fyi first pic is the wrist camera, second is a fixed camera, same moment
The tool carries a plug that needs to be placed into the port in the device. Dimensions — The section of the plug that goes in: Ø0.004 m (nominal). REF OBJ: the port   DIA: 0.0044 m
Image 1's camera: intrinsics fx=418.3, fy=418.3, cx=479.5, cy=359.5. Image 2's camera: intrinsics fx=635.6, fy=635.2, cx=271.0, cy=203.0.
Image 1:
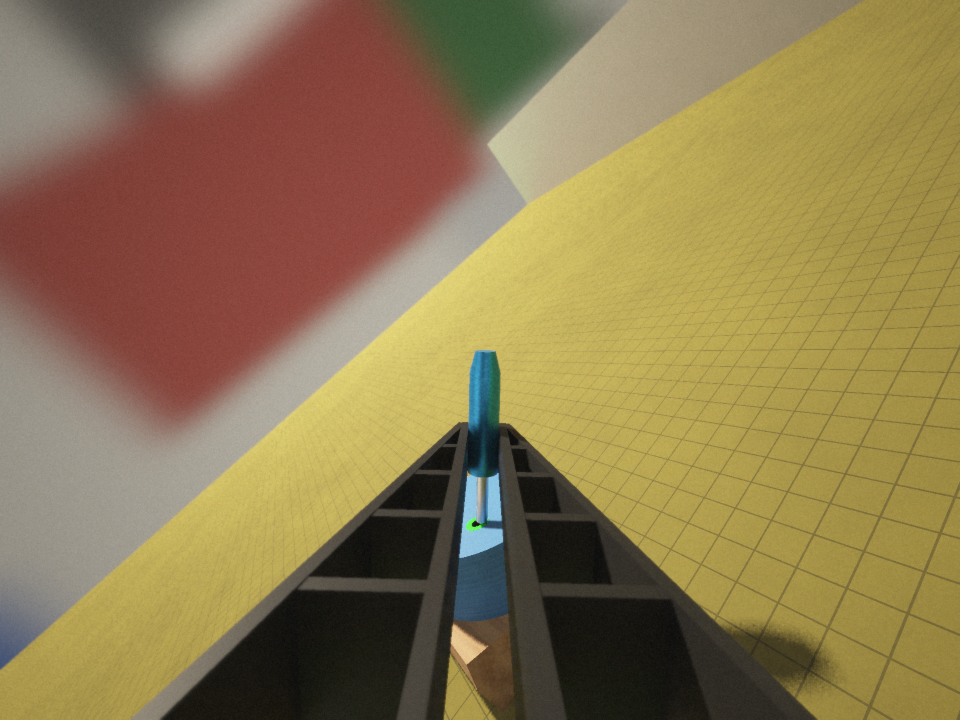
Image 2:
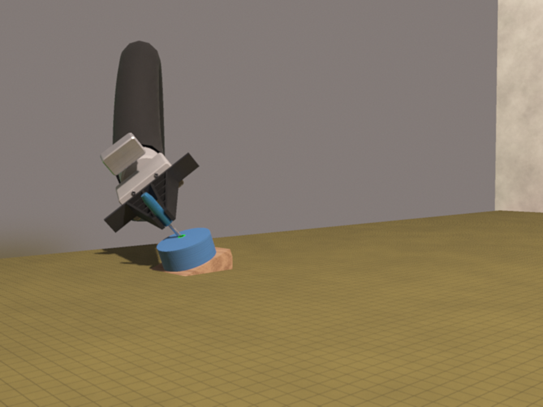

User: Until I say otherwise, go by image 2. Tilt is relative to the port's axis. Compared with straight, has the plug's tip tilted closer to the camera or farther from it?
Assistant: Farther from the camera.

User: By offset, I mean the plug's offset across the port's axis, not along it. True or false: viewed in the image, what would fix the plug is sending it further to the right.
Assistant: True

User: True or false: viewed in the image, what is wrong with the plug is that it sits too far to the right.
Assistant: False

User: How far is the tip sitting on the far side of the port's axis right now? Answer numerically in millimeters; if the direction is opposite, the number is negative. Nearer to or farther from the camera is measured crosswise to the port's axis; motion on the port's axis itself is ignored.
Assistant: 1.3

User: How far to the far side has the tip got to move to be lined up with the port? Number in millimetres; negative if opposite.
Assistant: -1.3
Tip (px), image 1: (481, 521)
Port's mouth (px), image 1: (477, 523)
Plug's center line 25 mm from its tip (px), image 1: (483, 451)
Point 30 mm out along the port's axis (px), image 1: (446, 445)
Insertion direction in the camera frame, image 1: [0.35, 0.93, 0.16]
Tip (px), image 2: (179, 235)
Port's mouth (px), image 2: (181, 236)
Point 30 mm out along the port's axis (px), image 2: (173, 209)
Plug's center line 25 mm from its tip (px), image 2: (164, 218)
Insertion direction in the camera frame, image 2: [0.25, 0.92, 0.30]
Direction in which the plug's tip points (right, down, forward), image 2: [0.56, 0.73, 0.38]
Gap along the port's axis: 0.7 mm
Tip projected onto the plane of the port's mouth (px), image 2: (179, 236)
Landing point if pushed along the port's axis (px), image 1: (482, 523)
